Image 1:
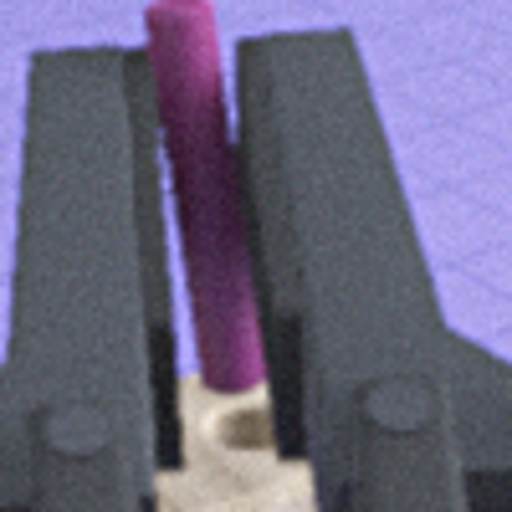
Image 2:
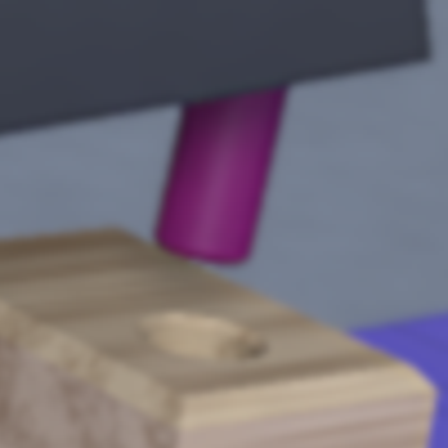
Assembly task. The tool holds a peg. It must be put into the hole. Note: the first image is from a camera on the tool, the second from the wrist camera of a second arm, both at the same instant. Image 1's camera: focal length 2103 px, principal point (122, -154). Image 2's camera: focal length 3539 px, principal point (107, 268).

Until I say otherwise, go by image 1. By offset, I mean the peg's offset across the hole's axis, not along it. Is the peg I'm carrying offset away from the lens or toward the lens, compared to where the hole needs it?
It's offset toward the lens.
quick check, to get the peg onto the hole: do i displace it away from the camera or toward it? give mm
away from the camera, 0.8 mm
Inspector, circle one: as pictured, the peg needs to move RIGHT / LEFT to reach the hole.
Right
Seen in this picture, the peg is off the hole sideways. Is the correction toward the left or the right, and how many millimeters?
Toward the right, 1.2 mm
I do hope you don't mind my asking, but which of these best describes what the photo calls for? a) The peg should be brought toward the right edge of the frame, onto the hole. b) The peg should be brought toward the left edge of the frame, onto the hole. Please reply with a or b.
a
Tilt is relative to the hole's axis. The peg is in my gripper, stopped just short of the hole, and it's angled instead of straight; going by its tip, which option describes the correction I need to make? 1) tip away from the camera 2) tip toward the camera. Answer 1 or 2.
1
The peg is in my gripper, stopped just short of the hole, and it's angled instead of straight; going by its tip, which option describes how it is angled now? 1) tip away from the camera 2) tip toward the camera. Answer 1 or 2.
2
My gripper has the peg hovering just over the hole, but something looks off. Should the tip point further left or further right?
Further left.
